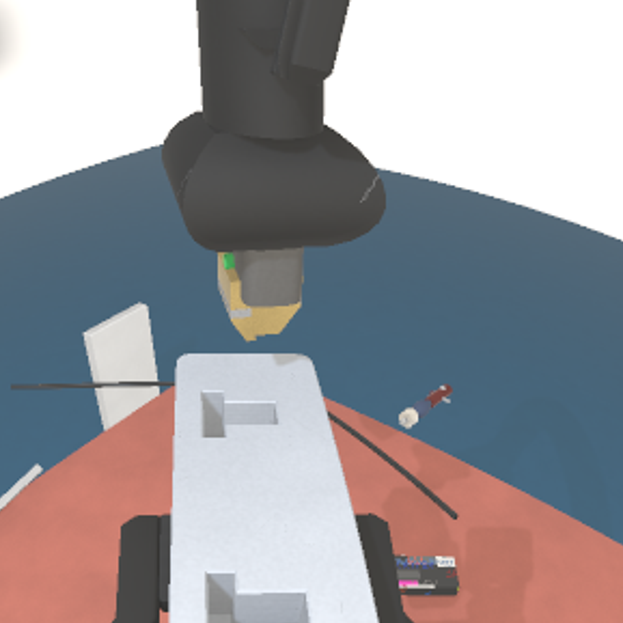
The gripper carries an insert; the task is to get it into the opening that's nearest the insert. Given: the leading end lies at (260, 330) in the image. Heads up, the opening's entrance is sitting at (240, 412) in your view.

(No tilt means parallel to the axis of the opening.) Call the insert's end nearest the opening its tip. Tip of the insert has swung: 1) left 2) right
2

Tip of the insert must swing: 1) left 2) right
1

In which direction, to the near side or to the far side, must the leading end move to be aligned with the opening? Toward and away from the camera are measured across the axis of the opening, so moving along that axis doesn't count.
Near side

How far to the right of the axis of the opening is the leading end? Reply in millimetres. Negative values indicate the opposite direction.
2.7

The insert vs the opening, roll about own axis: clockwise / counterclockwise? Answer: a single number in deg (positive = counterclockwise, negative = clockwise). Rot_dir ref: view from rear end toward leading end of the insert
7

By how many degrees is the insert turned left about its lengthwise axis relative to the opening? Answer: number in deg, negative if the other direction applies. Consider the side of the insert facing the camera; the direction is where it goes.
-7
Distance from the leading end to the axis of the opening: 10.3 mm
